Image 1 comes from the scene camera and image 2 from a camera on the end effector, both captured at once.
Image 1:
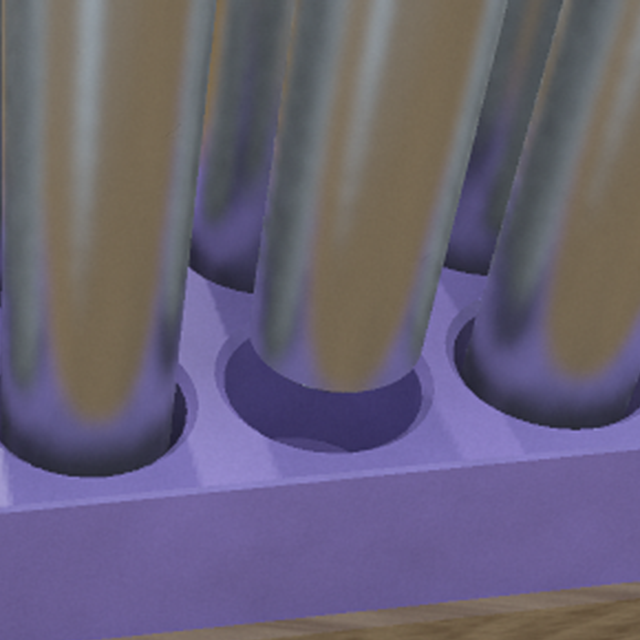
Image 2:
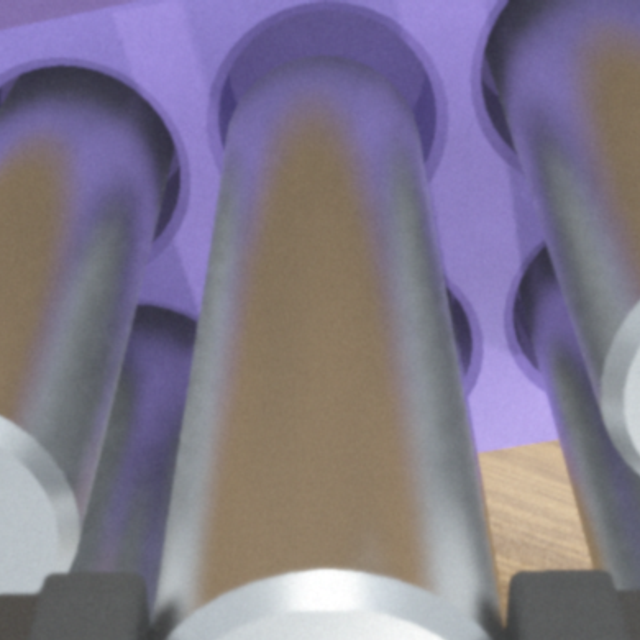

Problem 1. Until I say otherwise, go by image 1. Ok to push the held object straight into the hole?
Yes. It's lined up and straight, so push it straight in.
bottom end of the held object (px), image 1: (333, 342)
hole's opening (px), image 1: (324, 377)
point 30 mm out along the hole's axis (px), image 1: (350, 242)
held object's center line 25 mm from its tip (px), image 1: (356, 227)
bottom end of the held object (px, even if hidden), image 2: (322, 147)
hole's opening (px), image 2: (327, 125)
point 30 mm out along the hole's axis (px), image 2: (328, 195)
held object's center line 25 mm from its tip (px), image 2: (323, 209)
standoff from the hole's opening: 0.73 cm
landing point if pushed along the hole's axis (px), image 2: (322, 132)
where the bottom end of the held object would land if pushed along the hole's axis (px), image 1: (327, 373)
